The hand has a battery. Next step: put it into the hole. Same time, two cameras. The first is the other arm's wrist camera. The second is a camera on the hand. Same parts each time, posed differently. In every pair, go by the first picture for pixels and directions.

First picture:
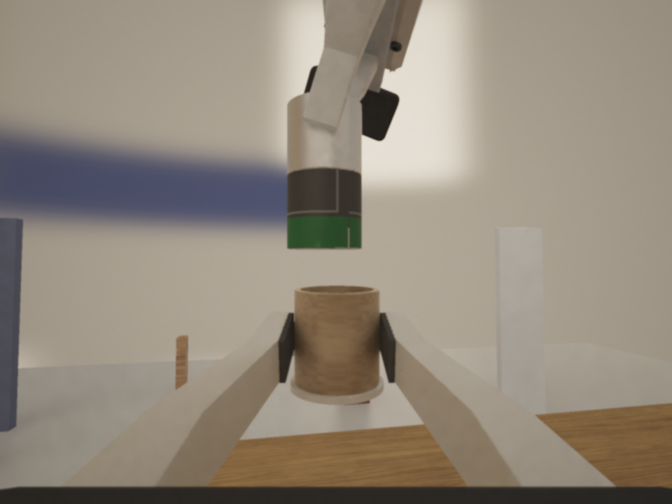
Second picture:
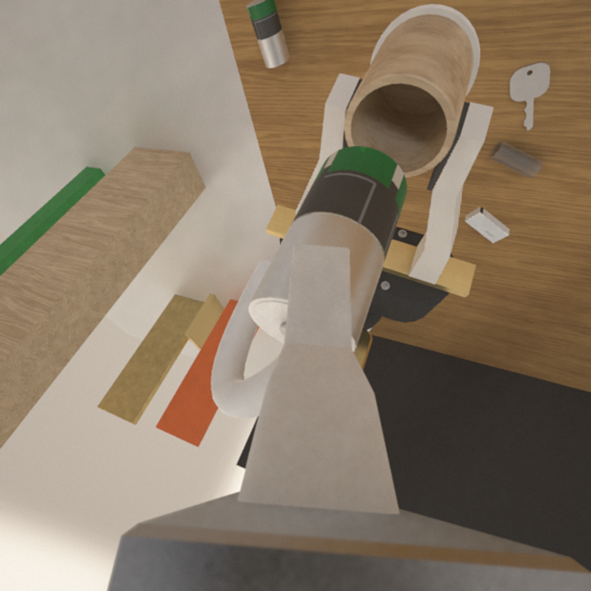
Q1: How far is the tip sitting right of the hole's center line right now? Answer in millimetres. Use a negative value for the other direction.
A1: -4.5

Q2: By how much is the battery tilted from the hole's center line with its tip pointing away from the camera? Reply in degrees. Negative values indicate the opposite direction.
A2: -0.9

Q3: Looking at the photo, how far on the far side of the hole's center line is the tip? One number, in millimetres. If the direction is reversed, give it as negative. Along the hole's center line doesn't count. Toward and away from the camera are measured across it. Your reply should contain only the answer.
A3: -8.3
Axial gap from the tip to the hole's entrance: 14.6 mm

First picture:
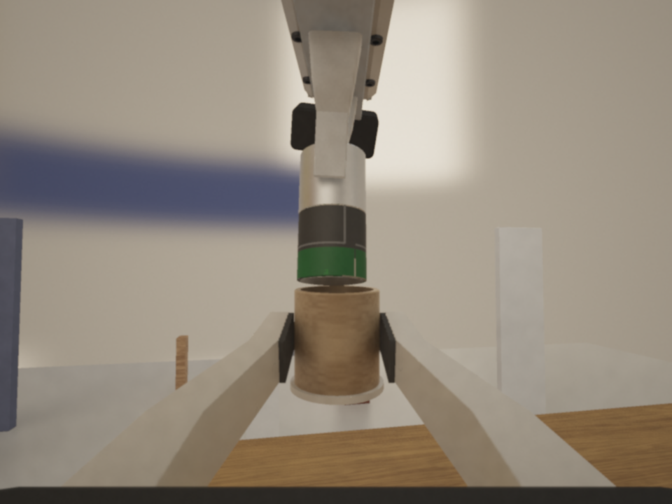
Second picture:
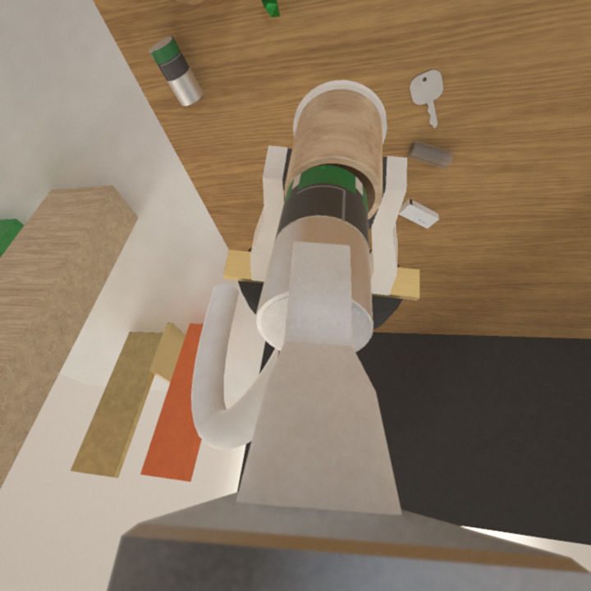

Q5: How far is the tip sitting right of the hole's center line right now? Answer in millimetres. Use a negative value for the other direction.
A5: -1.9

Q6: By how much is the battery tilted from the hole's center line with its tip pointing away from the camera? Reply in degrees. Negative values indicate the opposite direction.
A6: -12.6

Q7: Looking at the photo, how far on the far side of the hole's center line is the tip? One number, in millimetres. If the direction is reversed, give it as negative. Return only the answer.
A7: 0.1
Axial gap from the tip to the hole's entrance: 2.8 mm

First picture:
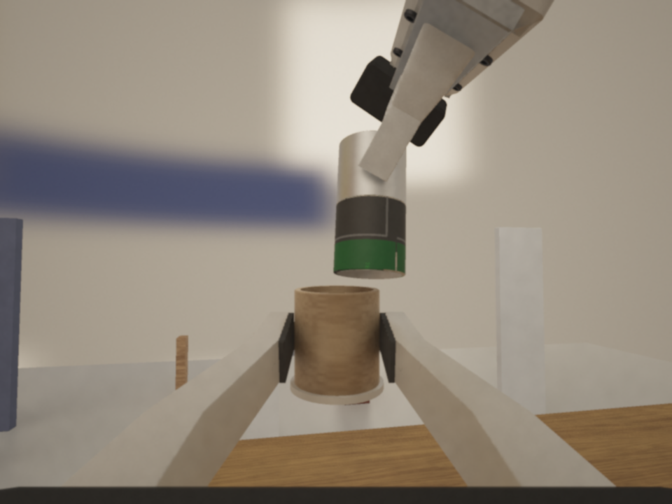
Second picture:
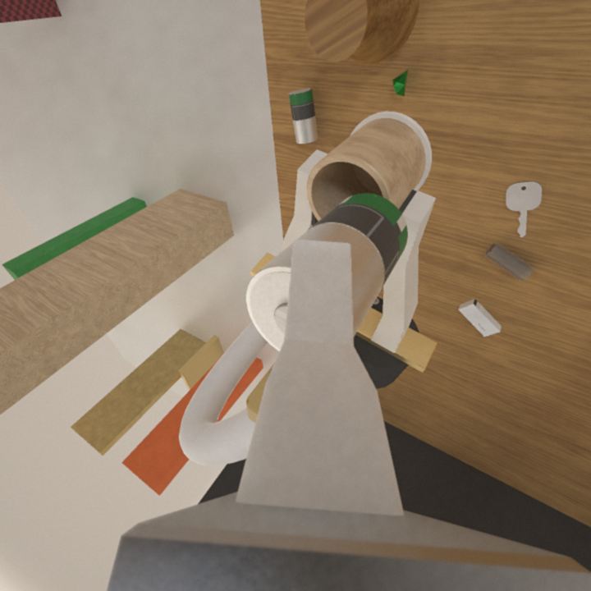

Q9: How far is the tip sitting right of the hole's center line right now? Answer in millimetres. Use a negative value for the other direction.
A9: 11.7

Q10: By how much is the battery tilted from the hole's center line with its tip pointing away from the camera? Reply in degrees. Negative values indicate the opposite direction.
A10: -11.5

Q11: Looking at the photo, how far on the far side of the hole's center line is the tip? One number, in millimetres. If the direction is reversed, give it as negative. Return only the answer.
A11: -3.0
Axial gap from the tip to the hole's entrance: 5.4 mm

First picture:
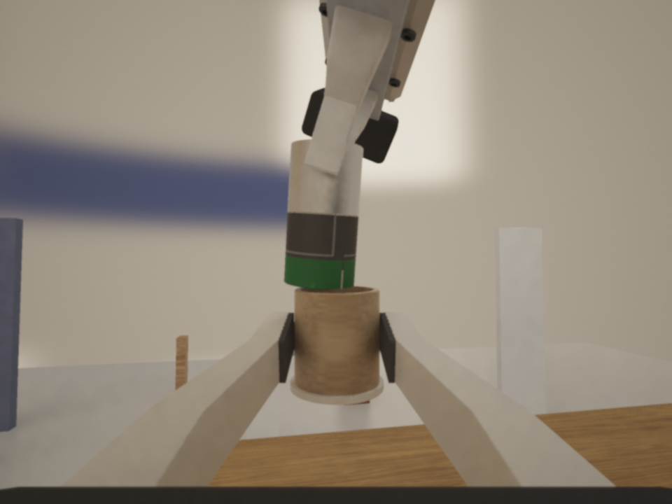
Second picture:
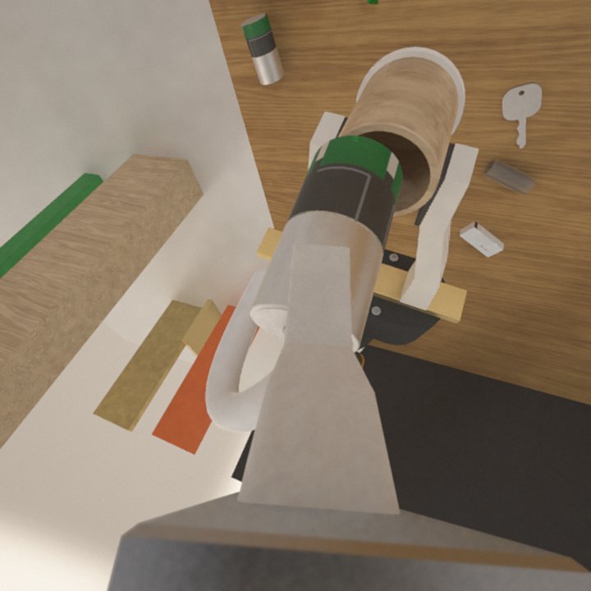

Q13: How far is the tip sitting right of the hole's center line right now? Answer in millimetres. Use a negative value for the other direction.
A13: -6.6

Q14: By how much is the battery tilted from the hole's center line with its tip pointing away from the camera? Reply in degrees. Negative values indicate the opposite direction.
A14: 4.5

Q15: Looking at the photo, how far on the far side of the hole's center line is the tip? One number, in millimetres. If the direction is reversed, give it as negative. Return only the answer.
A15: 0.2
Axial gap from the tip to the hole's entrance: 2.0 mm

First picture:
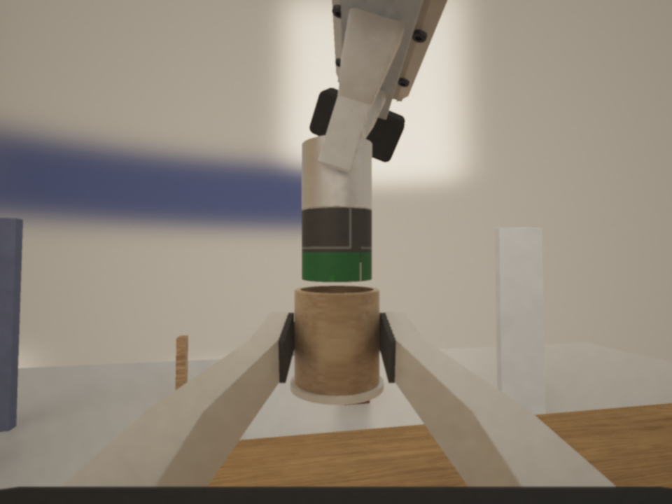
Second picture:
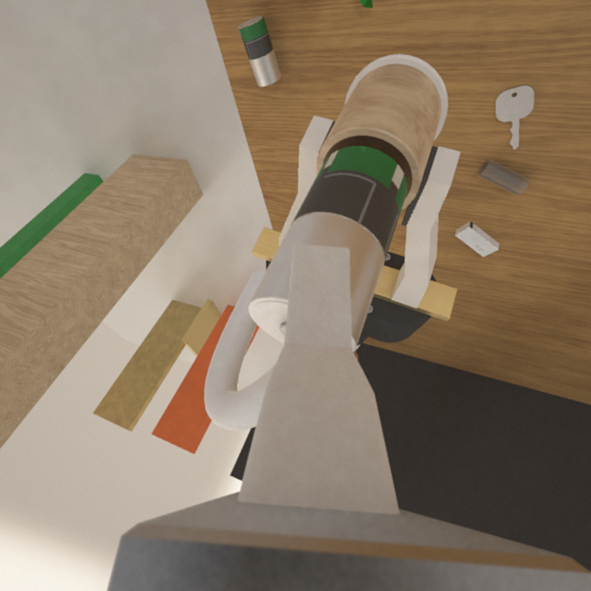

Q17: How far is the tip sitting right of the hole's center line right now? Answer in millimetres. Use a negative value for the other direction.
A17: 0.0

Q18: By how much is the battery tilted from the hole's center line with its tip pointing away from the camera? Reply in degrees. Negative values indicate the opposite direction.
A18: 0.0

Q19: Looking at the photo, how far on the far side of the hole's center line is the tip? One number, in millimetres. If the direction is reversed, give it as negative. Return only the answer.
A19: 0.0
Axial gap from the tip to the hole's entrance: 3.4 mm

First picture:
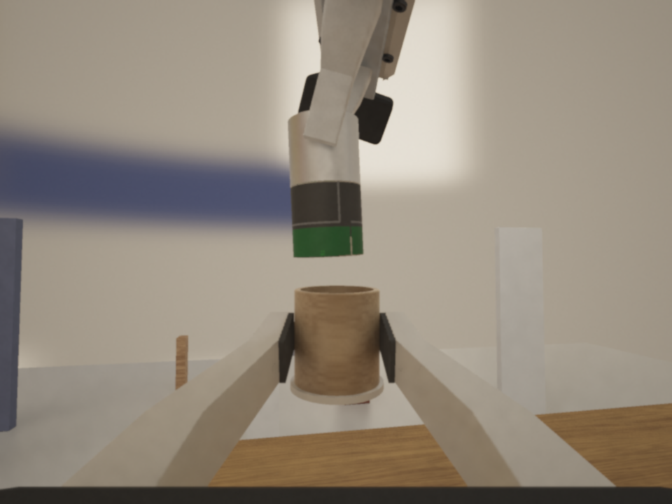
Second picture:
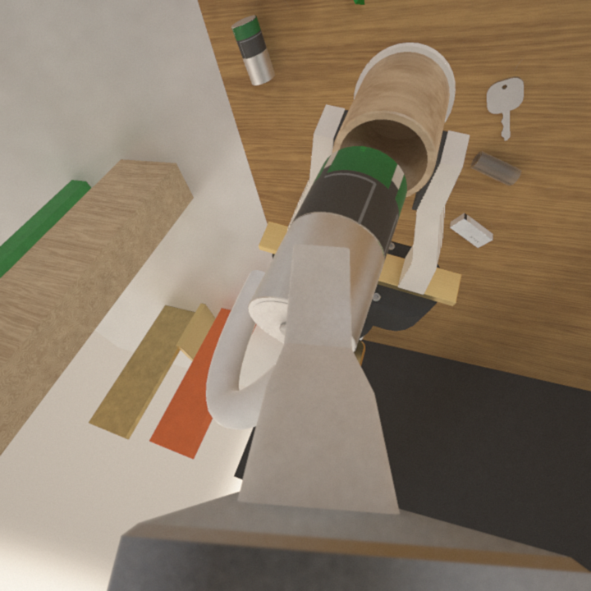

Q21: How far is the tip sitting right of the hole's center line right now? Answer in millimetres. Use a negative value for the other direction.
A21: -3.1

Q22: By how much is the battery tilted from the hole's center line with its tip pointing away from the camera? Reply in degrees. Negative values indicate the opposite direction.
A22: 0.2

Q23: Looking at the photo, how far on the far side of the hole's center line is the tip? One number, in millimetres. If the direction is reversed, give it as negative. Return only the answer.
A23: 0.0
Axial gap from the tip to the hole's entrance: 12.0 mm
